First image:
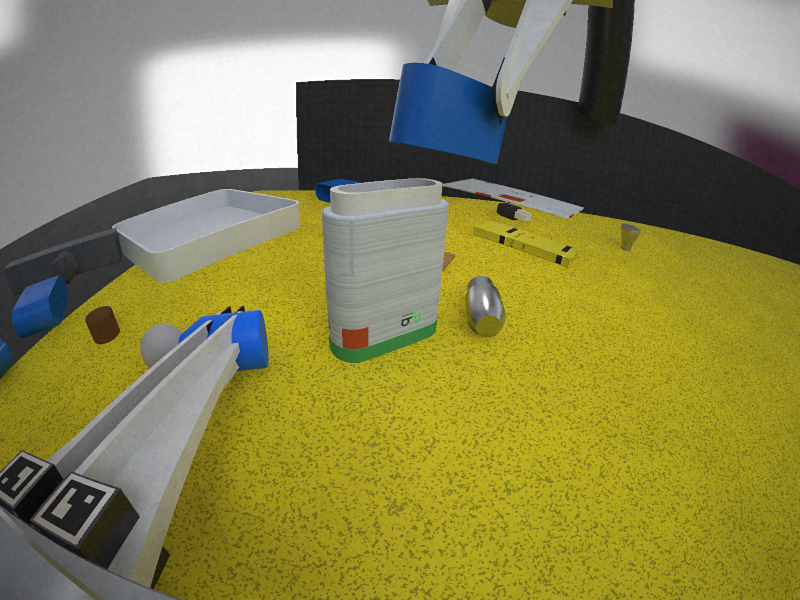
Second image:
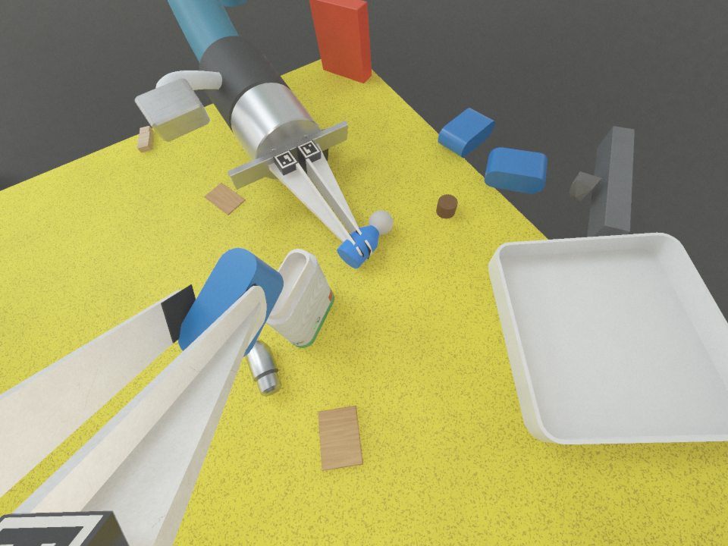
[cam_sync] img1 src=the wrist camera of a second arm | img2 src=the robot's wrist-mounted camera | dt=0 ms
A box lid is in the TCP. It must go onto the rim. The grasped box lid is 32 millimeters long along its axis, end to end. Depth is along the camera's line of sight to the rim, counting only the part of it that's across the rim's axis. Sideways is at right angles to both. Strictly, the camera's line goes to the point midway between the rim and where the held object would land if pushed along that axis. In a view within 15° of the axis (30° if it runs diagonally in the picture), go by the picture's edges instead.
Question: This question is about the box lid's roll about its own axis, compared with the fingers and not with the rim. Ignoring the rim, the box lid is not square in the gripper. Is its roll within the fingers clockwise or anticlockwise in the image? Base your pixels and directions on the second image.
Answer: Clockwise

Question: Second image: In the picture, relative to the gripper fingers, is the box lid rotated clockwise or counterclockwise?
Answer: It's rotated clockwise.

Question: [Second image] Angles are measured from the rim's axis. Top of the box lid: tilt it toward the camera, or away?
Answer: Away

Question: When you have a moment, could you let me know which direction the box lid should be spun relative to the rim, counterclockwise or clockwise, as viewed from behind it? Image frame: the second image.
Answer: Counterclockwise

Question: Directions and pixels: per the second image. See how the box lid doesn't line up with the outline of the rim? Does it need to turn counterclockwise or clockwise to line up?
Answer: counterclockwise

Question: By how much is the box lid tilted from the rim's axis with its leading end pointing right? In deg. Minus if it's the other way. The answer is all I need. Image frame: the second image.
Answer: 9

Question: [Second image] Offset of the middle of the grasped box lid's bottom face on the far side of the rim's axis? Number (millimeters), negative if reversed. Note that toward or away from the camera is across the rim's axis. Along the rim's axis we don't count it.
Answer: -8.8

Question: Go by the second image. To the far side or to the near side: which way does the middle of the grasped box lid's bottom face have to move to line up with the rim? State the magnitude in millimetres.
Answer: far side, 8.8 mm
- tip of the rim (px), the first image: (389, 184)
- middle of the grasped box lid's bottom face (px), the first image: (446, 152)
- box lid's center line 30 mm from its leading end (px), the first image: (459, 86)
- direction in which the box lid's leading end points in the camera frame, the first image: [-0.17, 0.90, 0.41]
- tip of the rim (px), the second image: (284, 280)
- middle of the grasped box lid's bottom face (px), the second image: (252, 311)
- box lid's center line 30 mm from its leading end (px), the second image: (220, 300)
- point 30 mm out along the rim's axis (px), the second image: (267, 257)
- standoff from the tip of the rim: 12.6 mm
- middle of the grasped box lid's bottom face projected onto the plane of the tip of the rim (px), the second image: (261, 318)
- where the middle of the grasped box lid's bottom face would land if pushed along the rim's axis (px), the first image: (444, 180)

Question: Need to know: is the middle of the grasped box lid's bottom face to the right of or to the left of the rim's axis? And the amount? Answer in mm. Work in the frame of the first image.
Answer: right, 22.6 mm

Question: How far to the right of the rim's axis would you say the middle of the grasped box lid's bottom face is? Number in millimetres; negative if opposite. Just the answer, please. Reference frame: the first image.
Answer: 22.6
